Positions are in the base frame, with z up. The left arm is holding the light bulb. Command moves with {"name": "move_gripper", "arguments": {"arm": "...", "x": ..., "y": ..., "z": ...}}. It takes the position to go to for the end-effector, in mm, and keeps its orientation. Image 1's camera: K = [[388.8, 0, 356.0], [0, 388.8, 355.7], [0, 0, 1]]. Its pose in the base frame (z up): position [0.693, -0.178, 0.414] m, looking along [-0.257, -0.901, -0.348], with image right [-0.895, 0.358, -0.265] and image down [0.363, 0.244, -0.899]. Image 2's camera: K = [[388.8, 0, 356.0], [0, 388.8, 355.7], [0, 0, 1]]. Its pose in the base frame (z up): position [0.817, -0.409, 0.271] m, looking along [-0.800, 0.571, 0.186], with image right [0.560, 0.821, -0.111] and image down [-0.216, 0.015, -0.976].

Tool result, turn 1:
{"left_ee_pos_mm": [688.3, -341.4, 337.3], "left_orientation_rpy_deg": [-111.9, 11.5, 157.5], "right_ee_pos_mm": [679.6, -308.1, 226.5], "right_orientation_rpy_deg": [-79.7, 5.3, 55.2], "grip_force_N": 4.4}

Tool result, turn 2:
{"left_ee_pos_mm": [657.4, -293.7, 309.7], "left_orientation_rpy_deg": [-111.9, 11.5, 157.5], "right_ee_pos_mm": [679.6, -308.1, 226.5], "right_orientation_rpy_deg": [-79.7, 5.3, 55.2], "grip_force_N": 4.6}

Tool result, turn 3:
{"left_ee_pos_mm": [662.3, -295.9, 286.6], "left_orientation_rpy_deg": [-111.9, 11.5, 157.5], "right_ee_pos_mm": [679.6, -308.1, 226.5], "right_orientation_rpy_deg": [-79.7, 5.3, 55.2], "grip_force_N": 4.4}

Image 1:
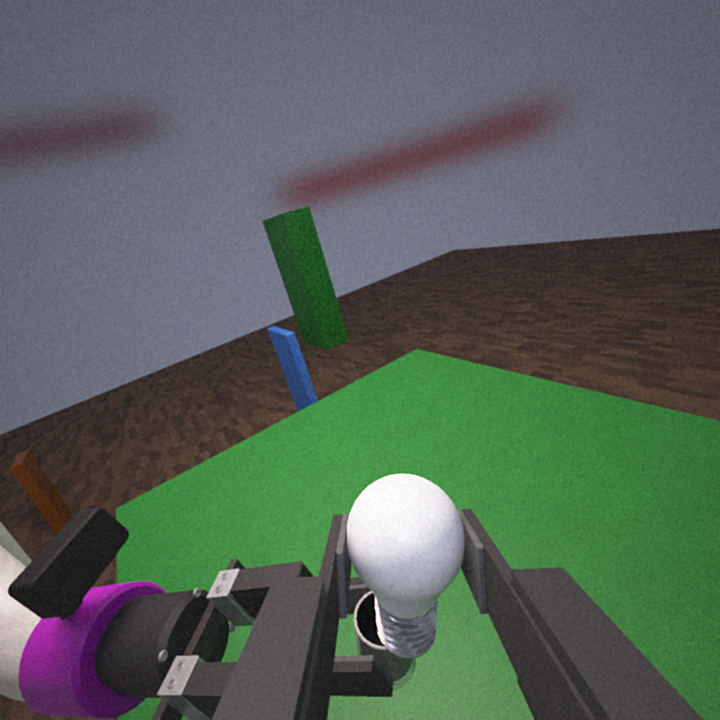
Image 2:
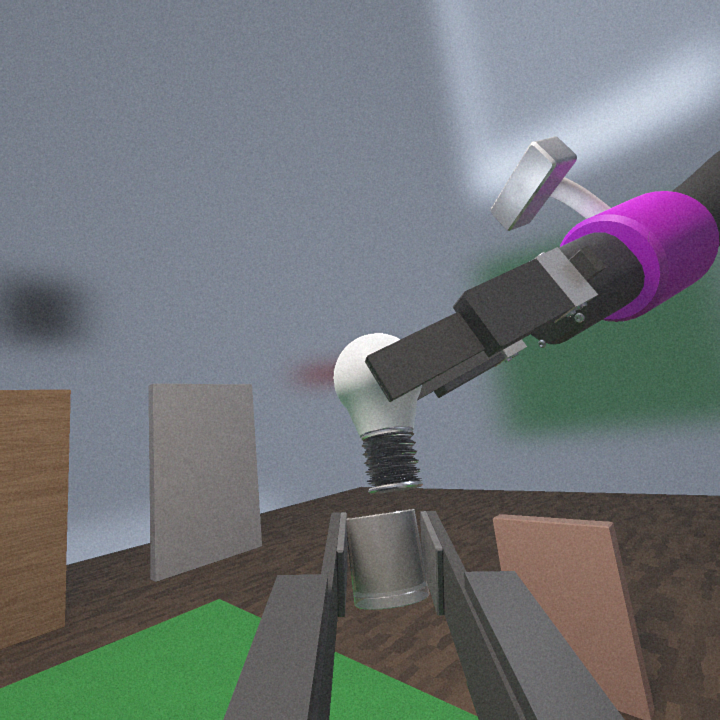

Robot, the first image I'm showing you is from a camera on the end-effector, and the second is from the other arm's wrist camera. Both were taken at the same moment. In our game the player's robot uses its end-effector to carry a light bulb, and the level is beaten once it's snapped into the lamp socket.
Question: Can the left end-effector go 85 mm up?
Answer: {"name": "move_gripper", "arguments": {"arm": "left", "x": 662.3, "y": -295.9, "z": 371.6}}
